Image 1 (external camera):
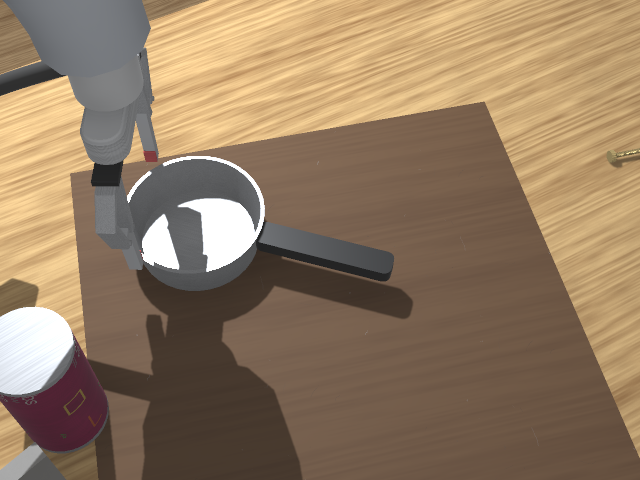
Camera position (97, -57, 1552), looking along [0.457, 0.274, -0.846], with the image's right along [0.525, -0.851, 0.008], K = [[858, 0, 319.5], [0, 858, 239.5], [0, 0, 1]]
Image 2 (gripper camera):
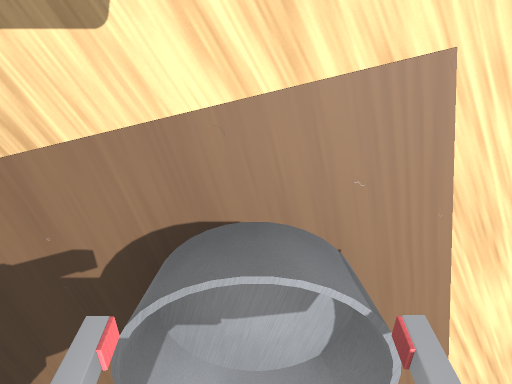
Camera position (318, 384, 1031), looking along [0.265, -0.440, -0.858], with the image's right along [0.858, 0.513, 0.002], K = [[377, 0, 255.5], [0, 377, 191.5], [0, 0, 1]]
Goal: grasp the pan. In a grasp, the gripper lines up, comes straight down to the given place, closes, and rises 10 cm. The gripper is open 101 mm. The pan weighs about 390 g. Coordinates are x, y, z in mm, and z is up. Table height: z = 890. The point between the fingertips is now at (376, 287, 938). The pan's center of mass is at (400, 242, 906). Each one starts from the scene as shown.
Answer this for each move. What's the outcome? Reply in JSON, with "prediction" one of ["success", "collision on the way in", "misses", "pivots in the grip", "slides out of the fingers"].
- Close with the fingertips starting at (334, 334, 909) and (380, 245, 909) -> {"prediction": "pivots in the grip"}
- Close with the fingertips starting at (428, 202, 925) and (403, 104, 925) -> {"prediction": "collision on the way in"}
